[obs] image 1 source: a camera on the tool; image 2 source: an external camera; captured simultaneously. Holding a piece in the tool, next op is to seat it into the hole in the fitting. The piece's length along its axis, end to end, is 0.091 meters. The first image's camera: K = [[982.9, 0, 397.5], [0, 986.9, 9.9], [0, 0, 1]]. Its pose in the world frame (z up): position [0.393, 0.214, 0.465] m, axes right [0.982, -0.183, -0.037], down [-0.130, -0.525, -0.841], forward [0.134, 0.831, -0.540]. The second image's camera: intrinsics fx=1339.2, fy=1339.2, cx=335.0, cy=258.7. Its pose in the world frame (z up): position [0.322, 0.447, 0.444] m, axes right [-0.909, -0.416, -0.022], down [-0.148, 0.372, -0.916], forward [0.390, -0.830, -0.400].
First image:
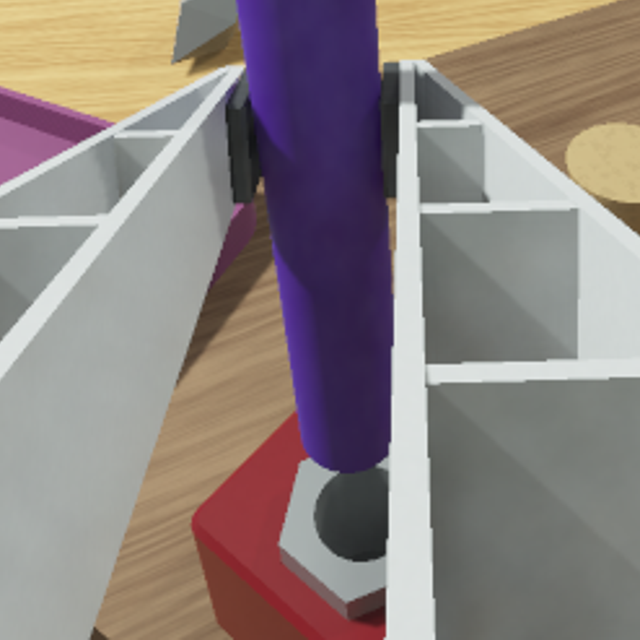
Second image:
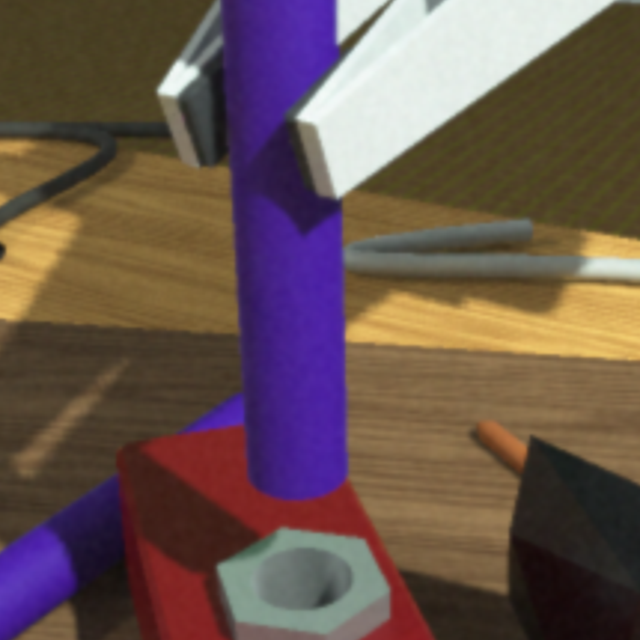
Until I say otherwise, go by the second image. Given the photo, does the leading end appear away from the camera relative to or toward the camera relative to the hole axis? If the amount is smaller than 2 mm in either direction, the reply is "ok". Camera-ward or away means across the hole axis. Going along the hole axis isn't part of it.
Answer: ok
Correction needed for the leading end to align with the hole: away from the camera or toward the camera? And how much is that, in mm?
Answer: Away, 1.4 mm
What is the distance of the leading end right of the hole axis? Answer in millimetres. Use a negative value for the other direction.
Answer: -0.1
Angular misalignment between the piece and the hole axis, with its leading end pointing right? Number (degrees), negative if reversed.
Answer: 0
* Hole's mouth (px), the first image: (363, 511)
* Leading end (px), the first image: (350, 426)
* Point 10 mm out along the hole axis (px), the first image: (359, 473)
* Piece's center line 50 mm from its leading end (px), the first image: (323, 162)
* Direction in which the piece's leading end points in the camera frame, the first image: [0.04, 0.84, 0.54]
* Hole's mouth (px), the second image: (302, 578)
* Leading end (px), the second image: (297, 471)
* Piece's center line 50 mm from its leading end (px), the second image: (284, 139)
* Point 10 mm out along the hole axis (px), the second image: (300, 522)
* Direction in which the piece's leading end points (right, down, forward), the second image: [0.02, 0.92, 0.40]
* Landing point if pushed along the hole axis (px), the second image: (302, 583)
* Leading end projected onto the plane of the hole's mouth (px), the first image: (358, 504)
